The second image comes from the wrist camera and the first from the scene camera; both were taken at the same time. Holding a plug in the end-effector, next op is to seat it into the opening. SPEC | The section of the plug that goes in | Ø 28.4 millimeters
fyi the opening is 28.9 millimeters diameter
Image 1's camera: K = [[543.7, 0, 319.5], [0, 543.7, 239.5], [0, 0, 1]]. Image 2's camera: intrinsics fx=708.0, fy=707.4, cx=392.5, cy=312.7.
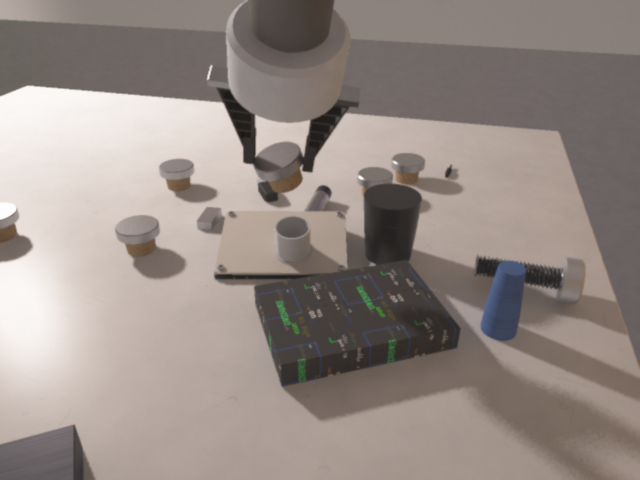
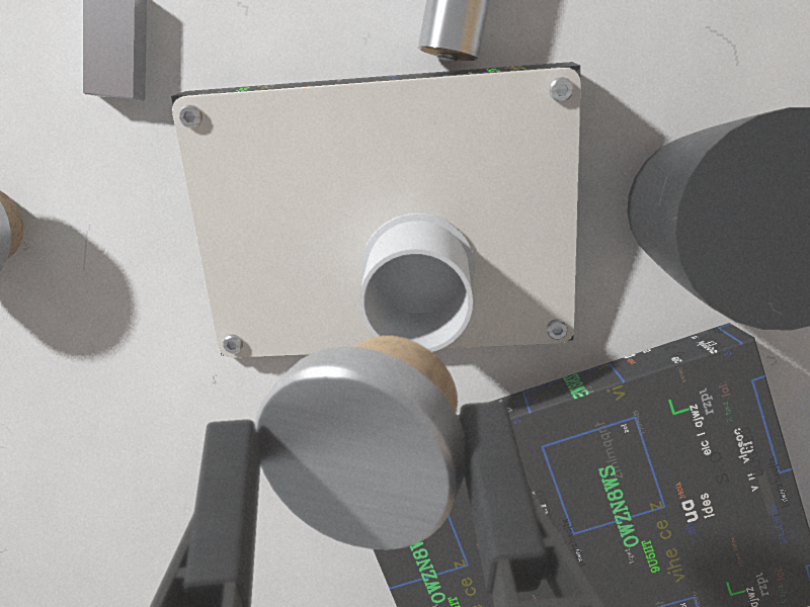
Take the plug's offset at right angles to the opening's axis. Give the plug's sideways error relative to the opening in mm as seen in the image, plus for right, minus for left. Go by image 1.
-2.7 mm
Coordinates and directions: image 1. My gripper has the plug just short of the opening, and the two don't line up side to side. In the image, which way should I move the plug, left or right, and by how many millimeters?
Right, 2.7 mm
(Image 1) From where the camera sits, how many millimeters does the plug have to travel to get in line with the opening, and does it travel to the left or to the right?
2.7 mm, to the right
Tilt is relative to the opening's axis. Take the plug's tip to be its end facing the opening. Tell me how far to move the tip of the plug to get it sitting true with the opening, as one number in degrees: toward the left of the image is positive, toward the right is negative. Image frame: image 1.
16.6°
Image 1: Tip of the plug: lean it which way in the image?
Left
